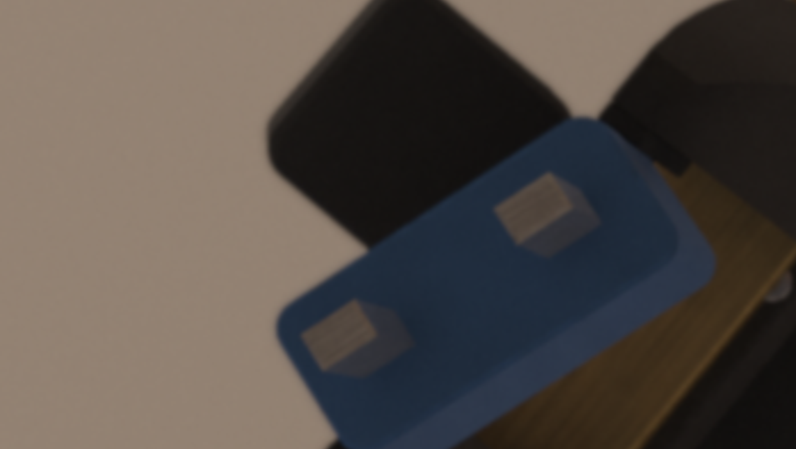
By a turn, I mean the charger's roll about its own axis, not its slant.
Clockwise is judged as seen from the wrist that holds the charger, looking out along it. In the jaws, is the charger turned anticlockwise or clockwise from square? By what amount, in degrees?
Anticlockwise, 18°

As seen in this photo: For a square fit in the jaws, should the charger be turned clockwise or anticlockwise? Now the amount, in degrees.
Anticlockwise, 18°

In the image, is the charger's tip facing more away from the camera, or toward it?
Toward
